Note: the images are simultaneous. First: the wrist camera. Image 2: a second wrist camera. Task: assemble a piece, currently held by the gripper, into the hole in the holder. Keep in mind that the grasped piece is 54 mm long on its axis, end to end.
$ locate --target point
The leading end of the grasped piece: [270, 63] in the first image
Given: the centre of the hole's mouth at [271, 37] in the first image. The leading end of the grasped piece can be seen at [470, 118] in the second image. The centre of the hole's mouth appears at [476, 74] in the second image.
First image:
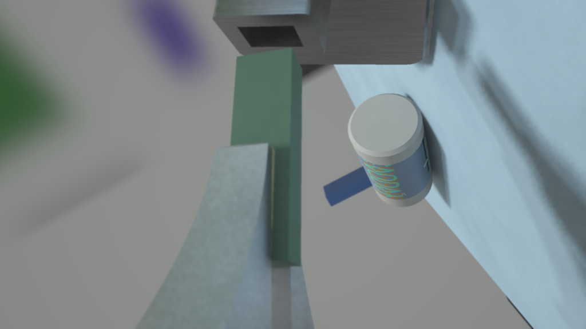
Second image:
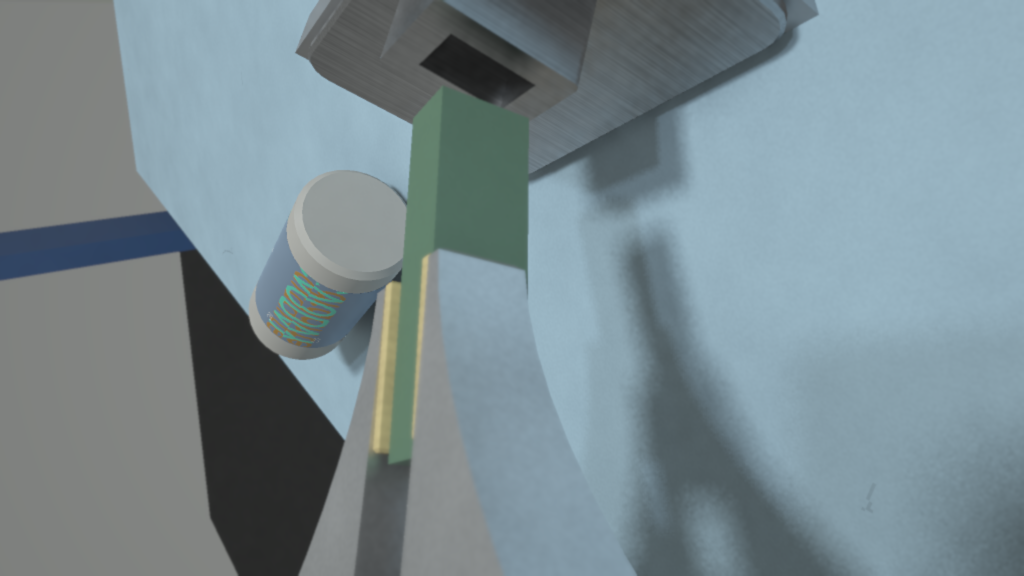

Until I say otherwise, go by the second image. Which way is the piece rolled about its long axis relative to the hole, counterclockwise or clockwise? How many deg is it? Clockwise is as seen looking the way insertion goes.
2° counterclockwise
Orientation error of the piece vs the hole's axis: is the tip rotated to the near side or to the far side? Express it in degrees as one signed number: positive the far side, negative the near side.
3
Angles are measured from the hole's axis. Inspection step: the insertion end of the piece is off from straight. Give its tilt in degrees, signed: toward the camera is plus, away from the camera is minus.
-3°
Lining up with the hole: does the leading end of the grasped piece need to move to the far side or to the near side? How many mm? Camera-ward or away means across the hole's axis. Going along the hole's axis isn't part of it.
0.3 mm to the near side
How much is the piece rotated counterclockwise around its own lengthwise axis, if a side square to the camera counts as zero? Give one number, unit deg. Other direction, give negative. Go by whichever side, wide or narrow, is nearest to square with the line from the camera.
-28
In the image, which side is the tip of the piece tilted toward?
Left
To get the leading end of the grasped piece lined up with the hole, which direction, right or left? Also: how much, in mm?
0.9 mm left
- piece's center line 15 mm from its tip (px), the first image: [268, 112]
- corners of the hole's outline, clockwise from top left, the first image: [236, 26], [293, 25], [303, 46], [251, 47]
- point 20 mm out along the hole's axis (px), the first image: [260, 105]
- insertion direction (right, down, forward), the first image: [0.13, -0.97, 0.20]
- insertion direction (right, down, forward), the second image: [0.21, -0.92, 0.33]
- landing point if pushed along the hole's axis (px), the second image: [481, 77]
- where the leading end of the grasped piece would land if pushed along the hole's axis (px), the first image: [274, 36]
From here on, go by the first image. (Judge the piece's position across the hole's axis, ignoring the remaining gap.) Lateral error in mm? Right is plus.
0.9 mm
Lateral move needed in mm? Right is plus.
-0.9 mm
